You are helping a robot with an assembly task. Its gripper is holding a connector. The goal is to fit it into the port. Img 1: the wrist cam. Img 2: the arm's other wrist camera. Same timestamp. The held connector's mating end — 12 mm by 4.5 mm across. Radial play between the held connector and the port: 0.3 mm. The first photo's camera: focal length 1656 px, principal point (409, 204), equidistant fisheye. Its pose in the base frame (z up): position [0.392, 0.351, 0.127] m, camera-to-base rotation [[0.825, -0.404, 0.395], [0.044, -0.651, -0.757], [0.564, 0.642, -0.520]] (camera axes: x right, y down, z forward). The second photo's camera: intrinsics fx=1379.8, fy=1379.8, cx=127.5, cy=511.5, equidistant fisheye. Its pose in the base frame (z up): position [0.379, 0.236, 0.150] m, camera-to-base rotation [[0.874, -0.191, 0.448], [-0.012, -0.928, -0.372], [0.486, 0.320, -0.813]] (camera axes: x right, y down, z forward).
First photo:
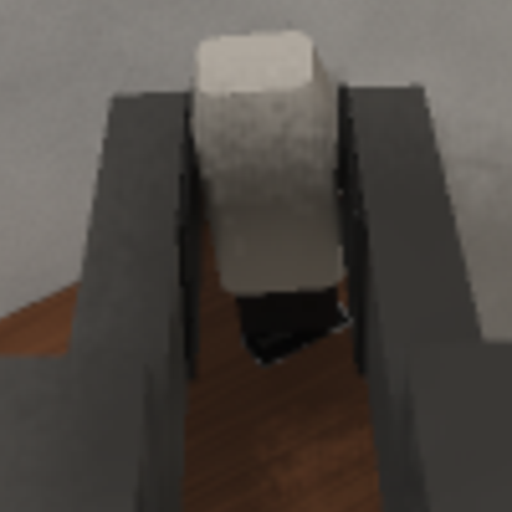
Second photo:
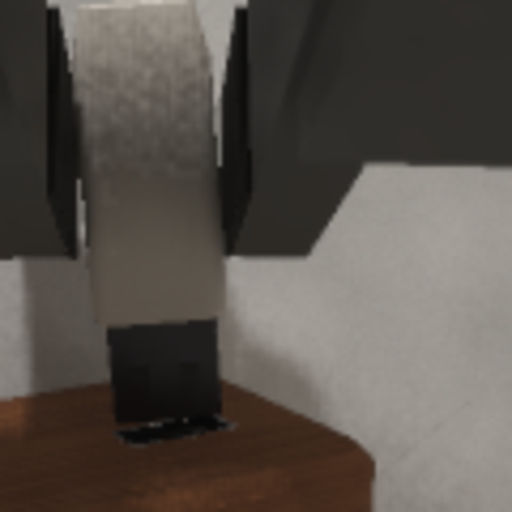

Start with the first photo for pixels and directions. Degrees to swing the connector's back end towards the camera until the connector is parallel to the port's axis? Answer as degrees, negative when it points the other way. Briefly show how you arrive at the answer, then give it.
If it were straight, the connector would be seen about 37° from end-on
It's seen about 35° from end-on
Its back end leans 37 - 35 = 2° closer to the camera, so its tip points farther from the camera
So: -2
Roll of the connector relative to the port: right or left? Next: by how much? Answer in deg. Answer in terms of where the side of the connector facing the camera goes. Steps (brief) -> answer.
Across its tip, its midline runs from (241, 321) to (339, 314)
Matched to the port, that would run from (248, 340) to (331, 294)
So it's rolled about 30° left
So: left, 30 degrees
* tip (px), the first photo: (290, 317)
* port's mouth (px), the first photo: (296, 329)
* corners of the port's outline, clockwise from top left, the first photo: (241, 337), (328, 293), (350, 321), (263, 366)
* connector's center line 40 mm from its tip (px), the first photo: (259, 99)
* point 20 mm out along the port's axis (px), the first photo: (294, 225)
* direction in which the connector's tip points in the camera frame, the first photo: [0.02, 0.62, 0.79]
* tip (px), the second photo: (168, 414)
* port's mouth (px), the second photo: (174, 429)
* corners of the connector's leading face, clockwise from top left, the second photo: (115, 411), (220, 403), (222, 417), (114, 425)
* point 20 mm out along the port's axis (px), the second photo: (174, 254)
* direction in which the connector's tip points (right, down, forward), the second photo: [0.08, 0.91, 0.40]
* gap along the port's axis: 1.6 mm
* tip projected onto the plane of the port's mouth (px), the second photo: (168, 427)
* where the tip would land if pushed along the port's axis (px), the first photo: (290, 325)
